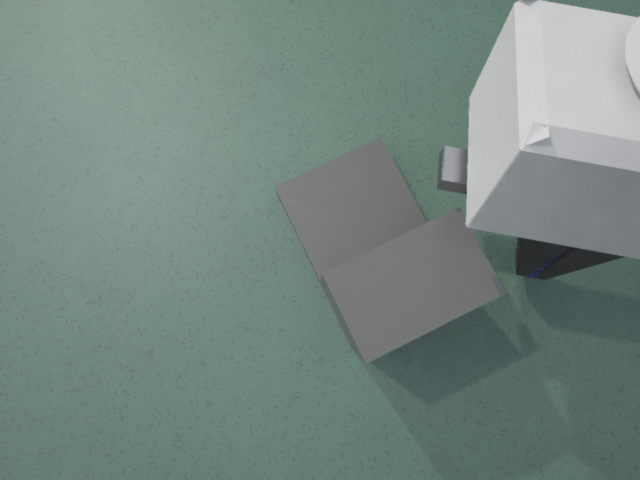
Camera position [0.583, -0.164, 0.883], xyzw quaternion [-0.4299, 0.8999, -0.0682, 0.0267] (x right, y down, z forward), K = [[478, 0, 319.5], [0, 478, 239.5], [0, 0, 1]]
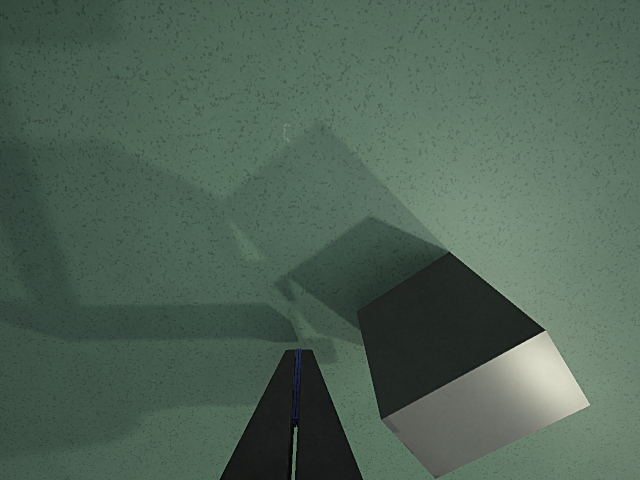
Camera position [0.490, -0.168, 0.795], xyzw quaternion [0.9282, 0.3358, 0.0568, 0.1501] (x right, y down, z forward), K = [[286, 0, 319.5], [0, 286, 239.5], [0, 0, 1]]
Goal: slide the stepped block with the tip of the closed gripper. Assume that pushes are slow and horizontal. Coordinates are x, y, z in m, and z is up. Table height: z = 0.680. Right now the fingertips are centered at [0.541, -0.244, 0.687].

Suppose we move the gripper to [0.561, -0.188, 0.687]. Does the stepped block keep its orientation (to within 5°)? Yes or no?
No
